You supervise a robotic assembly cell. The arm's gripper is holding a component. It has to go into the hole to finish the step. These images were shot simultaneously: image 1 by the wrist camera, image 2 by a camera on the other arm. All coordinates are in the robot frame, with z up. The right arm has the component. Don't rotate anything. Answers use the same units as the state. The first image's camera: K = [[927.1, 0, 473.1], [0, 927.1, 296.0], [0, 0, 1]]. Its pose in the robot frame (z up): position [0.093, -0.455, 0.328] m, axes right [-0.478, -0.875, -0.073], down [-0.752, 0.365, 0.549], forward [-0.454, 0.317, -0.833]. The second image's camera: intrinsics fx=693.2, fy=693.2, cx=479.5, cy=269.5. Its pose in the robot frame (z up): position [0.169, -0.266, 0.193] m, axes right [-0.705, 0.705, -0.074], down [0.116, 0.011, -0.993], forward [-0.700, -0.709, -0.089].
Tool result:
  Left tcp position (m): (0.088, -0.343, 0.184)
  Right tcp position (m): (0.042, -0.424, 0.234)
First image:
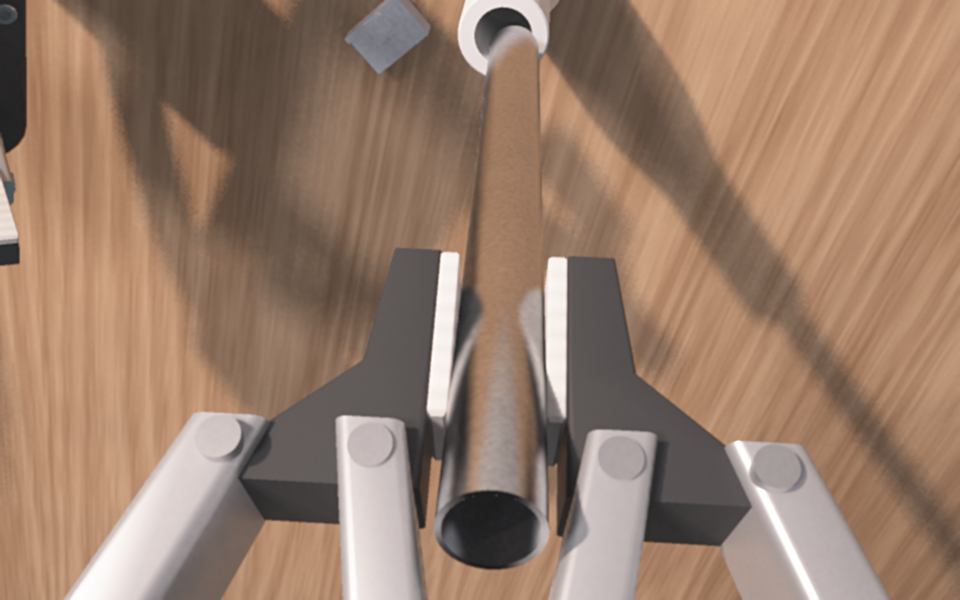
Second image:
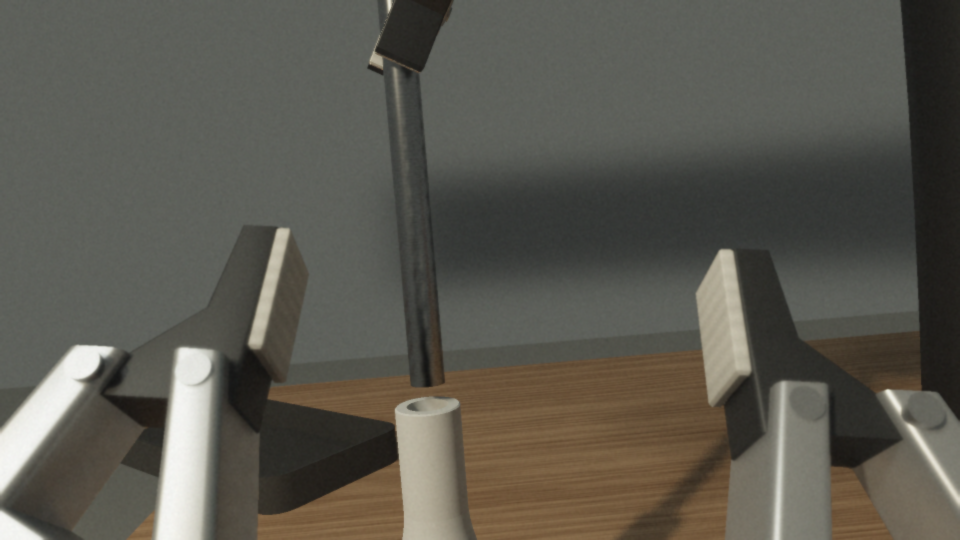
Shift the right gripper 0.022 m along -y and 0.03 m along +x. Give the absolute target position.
(0.072, -0.446, 0.234)
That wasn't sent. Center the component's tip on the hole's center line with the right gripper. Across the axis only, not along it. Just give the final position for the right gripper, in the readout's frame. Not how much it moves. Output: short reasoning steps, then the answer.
Now at (0.042, -0.424, 0.234)
Move by (0.002, 0.002, 0.000)
x: 0.042 + 0.002 = 0.044
y: -0.424 + 0.002 = -0.422
z: 0.234 + 0.000 = 0.234
So: (0.044, -0.422, 0.234)
